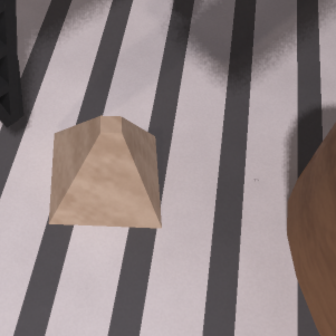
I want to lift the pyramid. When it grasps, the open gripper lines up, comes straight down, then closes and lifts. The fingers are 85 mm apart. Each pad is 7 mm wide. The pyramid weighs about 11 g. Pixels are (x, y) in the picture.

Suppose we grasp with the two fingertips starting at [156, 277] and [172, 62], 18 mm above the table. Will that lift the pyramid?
No.
